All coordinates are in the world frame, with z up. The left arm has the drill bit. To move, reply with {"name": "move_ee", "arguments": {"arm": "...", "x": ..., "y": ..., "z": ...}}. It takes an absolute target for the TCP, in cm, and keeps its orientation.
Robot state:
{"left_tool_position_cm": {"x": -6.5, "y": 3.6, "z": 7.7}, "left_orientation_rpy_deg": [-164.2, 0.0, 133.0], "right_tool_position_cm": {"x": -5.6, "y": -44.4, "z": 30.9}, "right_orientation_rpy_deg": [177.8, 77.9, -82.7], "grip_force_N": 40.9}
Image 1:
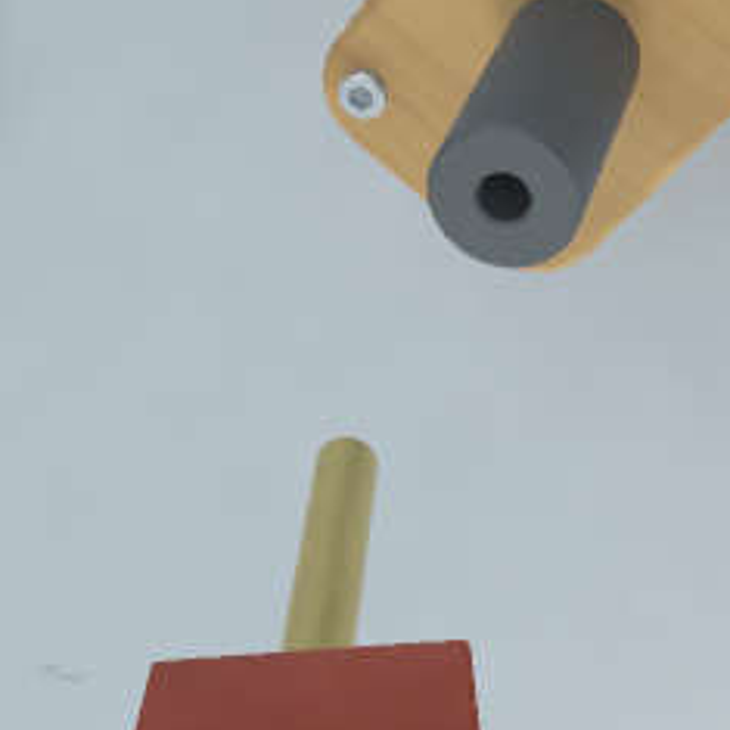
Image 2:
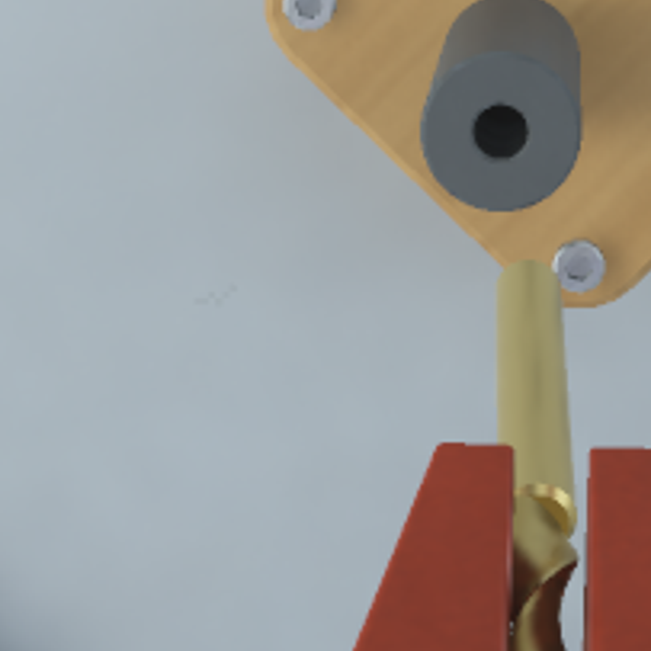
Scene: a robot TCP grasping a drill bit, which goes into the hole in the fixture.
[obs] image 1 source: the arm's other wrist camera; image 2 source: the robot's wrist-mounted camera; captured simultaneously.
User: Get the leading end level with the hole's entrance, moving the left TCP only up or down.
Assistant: {"name": "move_ee", "arguments": {"arm": "left", "x": -6.5, "y": 3.6, "z": 3.4}}
